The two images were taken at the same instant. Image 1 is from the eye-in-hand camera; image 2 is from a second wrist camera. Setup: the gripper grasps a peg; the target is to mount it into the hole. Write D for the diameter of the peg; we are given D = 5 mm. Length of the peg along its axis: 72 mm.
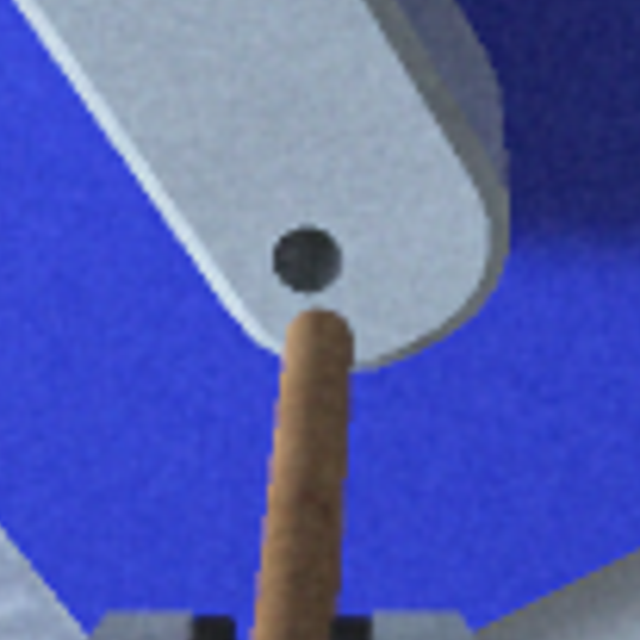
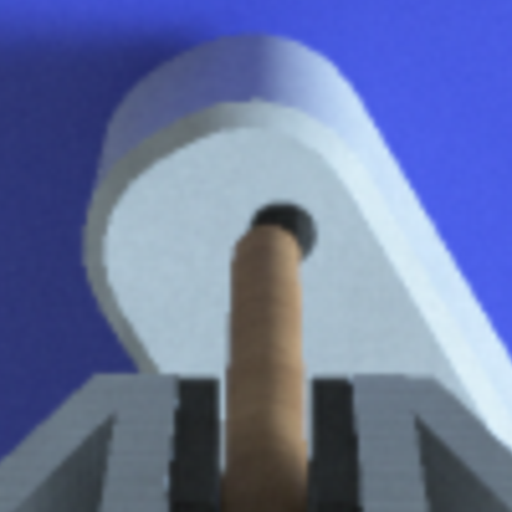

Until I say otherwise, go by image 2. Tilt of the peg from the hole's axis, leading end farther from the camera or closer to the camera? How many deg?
0°

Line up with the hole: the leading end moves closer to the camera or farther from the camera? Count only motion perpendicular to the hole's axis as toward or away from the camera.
farther

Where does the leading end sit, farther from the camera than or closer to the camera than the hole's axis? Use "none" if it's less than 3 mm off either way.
none

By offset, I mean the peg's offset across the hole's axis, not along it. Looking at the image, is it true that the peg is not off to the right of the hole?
Yes

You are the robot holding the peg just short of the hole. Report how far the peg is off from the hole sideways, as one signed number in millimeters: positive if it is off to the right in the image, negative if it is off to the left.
-1.2 mm

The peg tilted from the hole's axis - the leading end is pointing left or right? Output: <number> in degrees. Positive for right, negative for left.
0

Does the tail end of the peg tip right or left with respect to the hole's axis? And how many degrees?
0°
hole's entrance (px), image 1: [307, 260]
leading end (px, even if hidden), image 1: [319, 337]
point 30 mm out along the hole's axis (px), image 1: [289, 445]
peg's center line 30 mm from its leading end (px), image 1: [302, 544]
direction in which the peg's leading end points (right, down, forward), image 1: [0.00, -0.59, 0.80]
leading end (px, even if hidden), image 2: [265, 256]
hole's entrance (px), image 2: [281, 234]
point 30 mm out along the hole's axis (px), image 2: [283, 356]
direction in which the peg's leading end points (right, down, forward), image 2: [0.02, -0.33, 0.94]
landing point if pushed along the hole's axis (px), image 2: [266, 218]
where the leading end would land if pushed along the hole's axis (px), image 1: [324, 277]

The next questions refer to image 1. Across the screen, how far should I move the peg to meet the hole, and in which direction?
1.4 mm to the left
